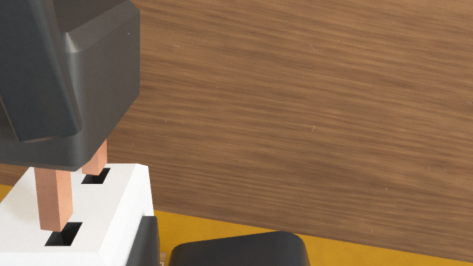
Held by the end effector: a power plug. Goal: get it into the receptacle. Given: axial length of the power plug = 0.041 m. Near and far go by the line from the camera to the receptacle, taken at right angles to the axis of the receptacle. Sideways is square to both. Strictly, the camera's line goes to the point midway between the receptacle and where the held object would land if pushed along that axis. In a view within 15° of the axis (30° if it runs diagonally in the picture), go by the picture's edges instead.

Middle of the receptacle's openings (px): (81, 202)
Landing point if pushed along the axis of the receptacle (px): (79, 202)

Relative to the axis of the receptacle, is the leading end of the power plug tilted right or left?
Left

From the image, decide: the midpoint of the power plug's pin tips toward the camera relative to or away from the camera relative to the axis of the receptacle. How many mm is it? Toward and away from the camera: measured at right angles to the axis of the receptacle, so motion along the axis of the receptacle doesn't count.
Toward, 0.1 mm

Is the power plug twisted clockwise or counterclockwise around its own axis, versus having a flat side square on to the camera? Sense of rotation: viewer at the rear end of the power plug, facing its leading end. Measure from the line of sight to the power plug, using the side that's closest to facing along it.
Clockwise
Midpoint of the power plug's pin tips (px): (78, 193)
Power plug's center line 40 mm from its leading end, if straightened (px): (39, 13)

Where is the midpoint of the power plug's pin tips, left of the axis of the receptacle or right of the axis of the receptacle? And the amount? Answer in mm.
Left, 0.4 mm
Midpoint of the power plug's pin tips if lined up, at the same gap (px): (79, 193)
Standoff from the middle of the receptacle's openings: 2.5 mm

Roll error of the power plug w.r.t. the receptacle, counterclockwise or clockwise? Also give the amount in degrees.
Clockwise, 2 degrees

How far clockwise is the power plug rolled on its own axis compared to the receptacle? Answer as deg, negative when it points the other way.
+2
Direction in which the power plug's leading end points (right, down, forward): [-0.11, 0.90, 0.42]
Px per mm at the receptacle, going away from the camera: 2.4
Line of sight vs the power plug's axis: 57 degrees

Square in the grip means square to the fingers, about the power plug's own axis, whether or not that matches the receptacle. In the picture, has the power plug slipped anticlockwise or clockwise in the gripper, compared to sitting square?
clockwise

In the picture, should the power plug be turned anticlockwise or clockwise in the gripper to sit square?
anticlockwise
